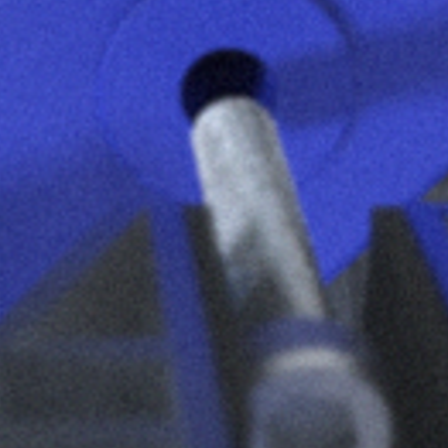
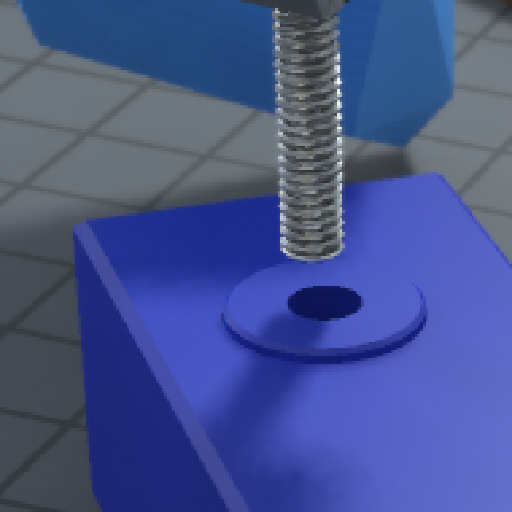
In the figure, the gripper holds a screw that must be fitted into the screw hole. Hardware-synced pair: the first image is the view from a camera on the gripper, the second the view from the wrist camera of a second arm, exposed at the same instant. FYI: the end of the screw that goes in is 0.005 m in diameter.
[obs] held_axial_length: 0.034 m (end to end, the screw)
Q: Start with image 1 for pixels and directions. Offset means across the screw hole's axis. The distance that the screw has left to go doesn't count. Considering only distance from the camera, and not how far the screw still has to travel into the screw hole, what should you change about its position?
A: Move it closer to the camera
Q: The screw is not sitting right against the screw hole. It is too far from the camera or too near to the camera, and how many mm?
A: Too far from the camera, by 1.0 mm.
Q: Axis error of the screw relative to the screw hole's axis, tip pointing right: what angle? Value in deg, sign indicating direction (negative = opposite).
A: 0
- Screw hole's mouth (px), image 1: [227, 93]
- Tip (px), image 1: [234, 136]
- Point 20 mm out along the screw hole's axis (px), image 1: [264, 233]
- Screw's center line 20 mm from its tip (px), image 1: [274, 289]
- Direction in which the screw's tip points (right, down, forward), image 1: [0.00, -0.34, 0.94]
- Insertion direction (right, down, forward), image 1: [0.00, -0.34, 0.94]
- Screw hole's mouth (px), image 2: [325, 302]
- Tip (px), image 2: [312, 250]
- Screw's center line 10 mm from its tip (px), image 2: [309, 134]
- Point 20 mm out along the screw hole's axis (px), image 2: [318, 70]
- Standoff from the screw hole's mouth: 0.44 cm
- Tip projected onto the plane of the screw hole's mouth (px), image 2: [313, 299]
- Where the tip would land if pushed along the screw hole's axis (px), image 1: [227, 108]
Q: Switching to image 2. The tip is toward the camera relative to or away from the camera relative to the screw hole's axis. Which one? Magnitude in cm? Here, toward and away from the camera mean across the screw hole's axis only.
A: Away, 0.05 cm
